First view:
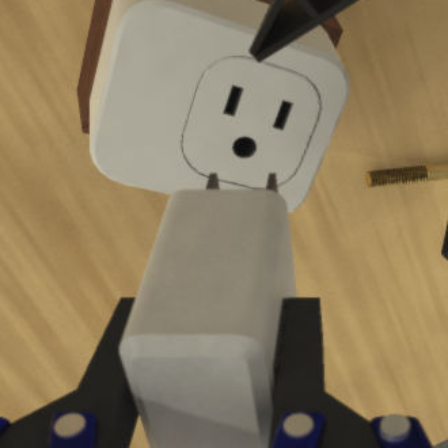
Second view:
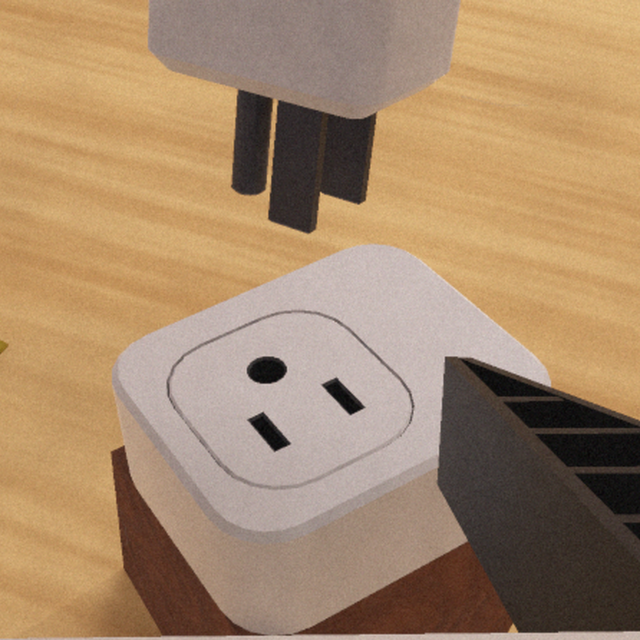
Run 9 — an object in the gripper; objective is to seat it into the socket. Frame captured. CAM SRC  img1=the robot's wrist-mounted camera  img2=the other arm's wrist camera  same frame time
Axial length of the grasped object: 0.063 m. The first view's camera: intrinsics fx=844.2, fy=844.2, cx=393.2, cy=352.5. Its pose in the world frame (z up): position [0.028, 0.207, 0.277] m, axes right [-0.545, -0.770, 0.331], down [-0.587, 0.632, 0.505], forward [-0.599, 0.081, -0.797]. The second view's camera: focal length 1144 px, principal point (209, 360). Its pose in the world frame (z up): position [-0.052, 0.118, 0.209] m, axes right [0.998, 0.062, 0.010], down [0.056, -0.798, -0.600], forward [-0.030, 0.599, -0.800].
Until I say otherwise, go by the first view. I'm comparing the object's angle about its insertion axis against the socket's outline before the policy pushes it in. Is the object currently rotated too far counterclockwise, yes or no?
Yes.
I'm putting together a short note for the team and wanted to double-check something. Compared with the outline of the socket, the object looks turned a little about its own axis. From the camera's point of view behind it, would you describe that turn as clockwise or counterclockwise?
Counterclockwise
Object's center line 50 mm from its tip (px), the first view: (213, 363)
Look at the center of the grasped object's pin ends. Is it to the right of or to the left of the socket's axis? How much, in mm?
Left, 5.7 mm
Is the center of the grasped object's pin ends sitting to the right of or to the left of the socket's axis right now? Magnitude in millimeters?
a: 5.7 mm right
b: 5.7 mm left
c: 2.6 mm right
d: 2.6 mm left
b
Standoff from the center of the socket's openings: 30.1 mm
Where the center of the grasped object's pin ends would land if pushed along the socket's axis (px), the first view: (231, 138)
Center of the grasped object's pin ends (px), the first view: (247, 204)
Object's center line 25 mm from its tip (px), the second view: (301, 11)
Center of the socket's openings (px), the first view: (251, 126)
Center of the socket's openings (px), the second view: (287, 392)
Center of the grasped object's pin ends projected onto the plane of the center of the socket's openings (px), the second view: (293, 365)
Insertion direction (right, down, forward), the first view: [-0.26, -0.66, 0.70]
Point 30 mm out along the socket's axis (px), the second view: (278, 229)
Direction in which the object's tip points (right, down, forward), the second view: [-0.05, 0.86, 0.51]
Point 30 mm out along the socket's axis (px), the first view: (270, 190)
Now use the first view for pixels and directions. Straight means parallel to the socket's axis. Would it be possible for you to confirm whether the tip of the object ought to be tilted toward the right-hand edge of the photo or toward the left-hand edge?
It ought to be tilted toward the left-hand edge.
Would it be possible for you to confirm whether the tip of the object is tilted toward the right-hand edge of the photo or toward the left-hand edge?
It is tilted toward the right-hand edge.
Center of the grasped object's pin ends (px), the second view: (284, 202)
